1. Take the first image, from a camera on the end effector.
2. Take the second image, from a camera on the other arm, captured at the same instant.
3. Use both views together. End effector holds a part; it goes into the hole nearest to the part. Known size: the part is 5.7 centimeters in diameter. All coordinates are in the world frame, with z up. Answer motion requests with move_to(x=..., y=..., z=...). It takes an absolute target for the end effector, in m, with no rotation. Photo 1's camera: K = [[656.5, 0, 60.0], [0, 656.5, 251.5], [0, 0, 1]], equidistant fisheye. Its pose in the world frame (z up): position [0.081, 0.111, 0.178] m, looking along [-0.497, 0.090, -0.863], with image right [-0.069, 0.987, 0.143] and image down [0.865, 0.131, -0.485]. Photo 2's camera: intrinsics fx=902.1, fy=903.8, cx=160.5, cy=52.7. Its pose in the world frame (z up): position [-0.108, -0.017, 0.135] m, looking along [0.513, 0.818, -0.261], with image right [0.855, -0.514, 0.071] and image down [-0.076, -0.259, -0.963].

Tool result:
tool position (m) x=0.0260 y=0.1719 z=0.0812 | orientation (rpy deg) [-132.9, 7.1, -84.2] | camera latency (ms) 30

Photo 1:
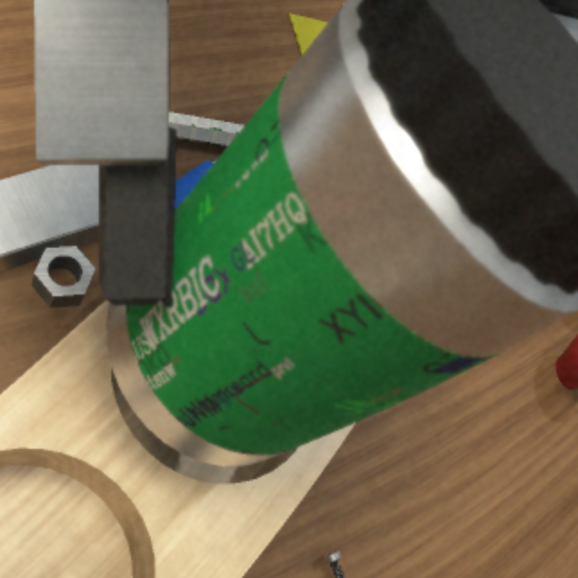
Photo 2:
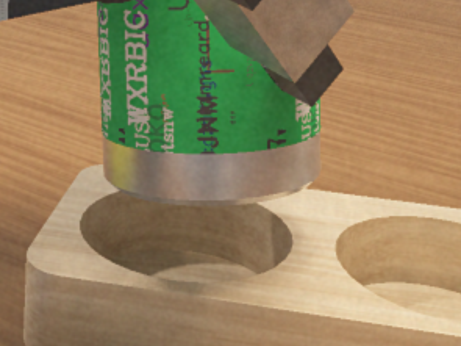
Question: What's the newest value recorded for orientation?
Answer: [-132.9, 7.1, -84.2]
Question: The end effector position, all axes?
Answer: x=0.0260 y=0.1719 z=0.0812
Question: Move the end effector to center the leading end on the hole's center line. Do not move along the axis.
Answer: move_to(x=0.0250, y=0.1800, z=0.0812)
